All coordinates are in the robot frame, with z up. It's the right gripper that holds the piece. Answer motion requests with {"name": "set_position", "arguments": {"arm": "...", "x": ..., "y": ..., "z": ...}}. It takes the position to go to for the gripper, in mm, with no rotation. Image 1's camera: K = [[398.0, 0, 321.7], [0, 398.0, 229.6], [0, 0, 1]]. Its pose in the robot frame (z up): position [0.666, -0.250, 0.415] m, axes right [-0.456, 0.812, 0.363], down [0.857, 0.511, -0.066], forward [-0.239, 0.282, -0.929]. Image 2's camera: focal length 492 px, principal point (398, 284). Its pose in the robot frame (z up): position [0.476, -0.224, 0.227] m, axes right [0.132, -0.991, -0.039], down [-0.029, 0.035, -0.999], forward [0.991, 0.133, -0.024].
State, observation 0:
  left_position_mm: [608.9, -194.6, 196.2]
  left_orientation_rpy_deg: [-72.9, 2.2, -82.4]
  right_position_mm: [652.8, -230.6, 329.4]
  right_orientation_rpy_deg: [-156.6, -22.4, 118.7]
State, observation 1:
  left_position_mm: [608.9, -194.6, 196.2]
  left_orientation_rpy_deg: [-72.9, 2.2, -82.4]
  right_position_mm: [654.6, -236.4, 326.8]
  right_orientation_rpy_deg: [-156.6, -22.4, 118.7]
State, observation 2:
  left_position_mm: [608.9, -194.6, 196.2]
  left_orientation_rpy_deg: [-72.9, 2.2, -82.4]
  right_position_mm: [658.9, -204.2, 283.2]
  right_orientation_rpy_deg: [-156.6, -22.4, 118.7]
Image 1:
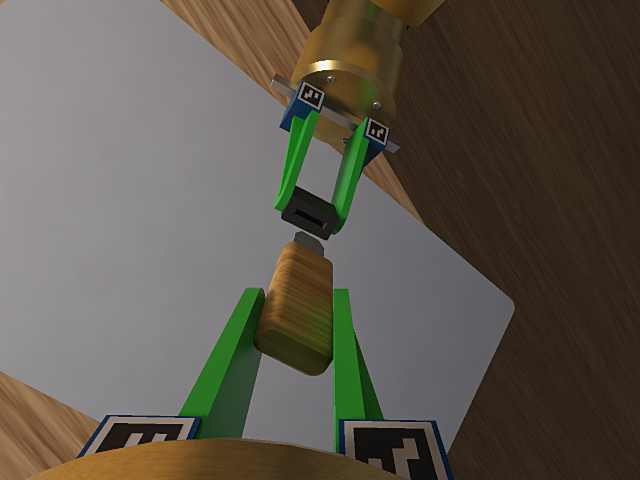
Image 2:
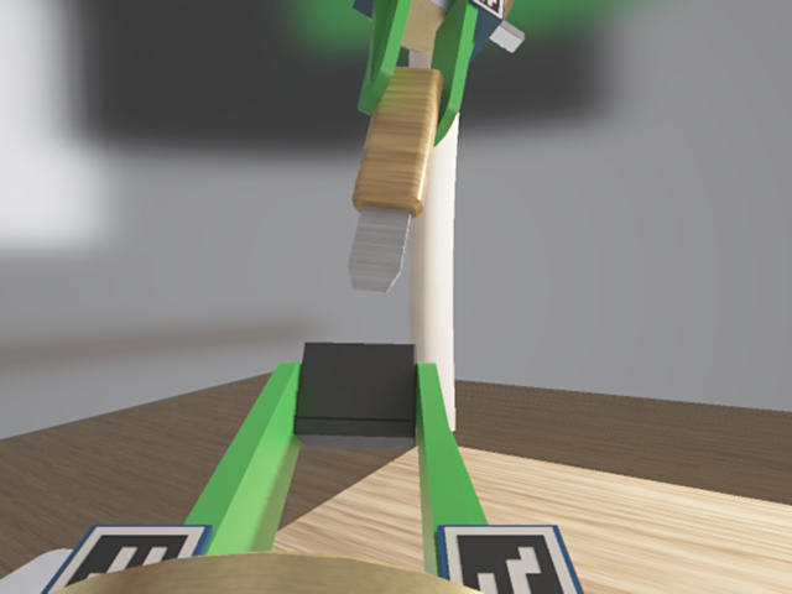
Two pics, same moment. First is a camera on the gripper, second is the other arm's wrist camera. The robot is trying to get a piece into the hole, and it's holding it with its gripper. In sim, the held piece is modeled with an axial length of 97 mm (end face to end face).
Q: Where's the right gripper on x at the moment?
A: 658.9
